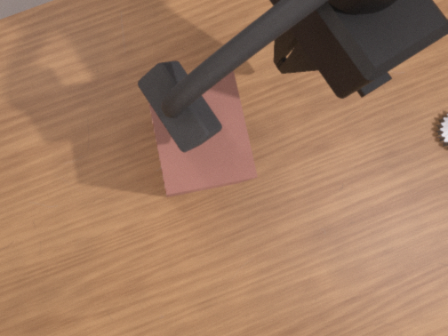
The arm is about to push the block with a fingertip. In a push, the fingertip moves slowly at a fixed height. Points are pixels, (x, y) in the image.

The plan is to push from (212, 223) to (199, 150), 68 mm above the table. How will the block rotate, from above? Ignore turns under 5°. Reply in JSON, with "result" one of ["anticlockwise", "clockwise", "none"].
{"result": "none"}
